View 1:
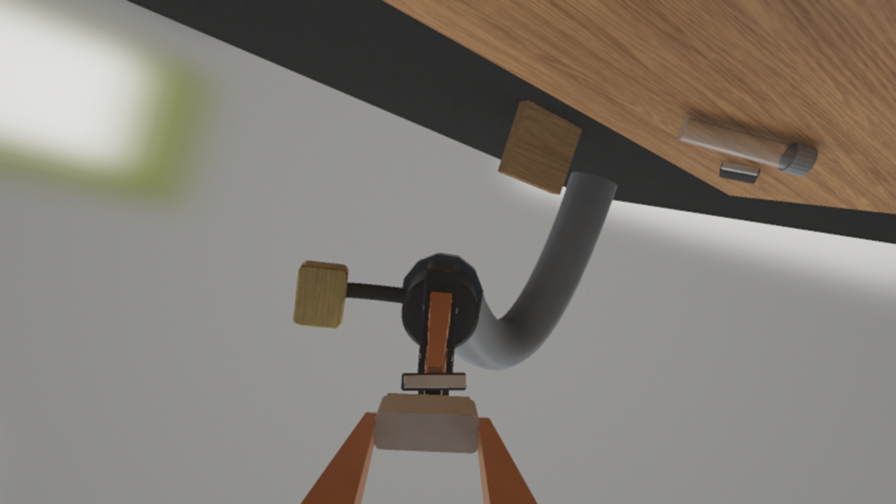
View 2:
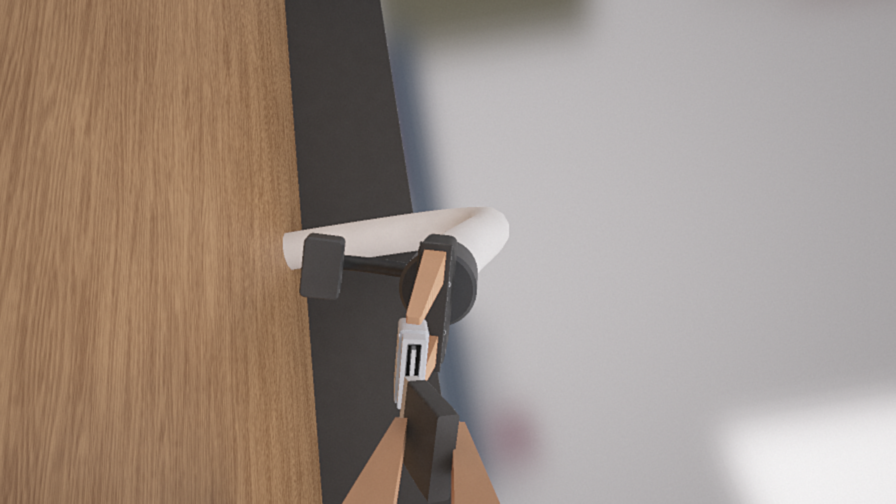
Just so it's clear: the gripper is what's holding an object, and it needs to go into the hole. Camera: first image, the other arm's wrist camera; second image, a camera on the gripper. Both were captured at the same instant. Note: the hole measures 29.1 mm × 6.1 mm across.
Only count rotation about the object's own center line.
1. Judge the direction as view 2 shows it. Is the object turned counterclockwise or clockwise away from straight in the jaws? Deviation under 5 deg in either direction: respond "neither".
neither

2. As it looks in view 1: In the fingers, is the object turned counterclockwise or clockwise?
counterclockwise

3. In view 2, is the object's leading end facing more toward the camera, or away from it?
away

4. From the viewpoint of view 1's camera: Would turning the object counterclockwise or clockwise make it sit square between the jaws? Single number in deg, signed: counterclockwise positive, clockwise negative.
-3
